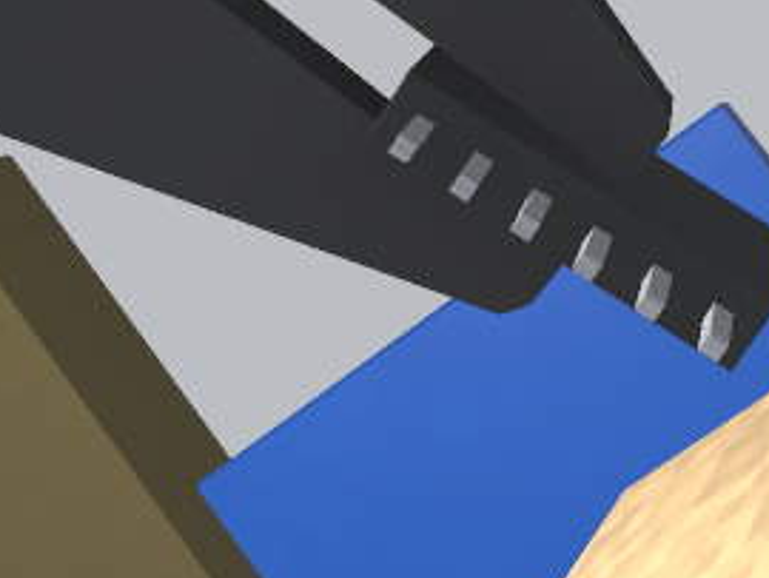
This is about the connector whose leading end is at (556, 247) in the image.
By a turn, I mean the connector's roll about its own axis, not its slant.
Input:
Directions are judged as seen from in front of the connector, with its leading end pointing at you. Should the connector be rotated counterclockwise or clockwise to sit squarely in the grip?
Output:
clockwise
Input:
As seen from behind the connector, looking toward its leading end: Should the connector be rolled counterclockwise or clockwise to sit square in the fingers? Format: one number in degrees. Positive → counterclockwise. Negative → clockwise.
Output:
5
